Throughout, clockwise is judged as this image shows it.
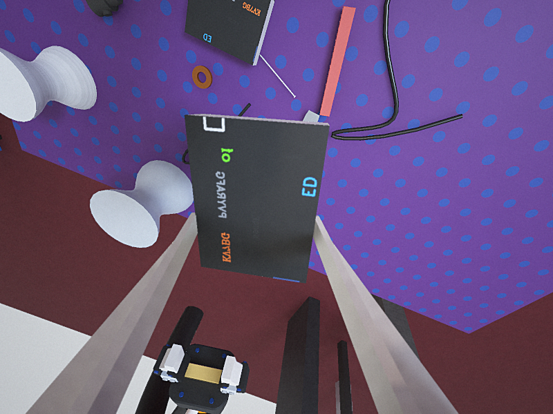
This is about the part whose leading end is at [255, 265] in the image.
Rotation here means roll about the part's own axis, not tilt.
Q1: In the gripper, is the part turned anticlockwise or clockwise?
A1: Clockwise
